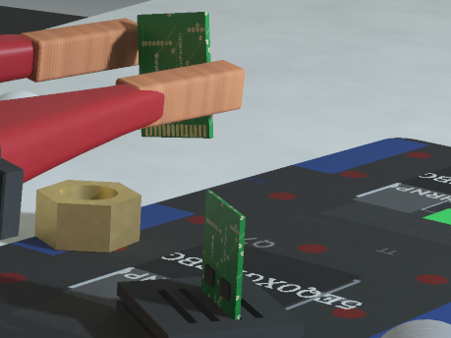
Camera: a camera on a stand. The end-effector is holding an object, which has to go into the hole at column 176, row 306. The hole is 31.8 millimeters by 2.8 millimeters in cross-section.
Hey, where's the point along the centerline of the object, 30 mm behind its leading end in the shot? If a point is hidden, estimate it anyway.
(173, 37)
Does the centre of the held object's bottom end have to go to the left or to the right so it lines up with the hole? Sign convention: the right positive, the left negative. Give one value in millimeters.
2.4
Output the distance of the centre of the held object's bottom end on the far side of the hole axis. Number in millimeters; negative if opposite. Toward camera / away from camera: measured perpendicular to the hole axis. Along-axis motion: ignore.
6.9
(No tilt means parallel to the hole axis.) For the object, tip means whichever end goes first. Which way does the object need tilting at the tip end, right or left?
Left
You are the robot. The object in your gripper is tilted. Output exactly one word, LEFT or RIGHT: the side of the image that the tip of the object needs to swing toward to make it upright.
LEFT
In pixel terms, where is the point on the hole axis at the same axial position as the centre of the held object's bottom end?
(184, 143)
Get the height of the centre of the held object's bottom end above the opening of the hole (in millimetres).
50.5 mm
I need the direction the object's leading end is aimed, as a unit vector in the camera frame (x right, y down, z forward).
[0.04, 1.00, 0.00]
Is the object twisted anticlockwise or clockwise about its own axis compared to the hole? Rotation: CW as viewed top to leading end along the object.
Anticlockwise
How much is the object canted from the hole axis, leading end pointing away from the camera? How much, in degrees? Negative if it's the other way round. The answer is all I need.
-9.9
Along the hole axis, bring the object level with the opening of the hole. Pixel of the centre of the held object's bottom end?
(169, 298)
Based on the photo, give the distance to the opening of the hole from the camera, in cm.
57.7 cm
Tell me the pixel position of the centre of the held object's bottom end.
(176, 137)
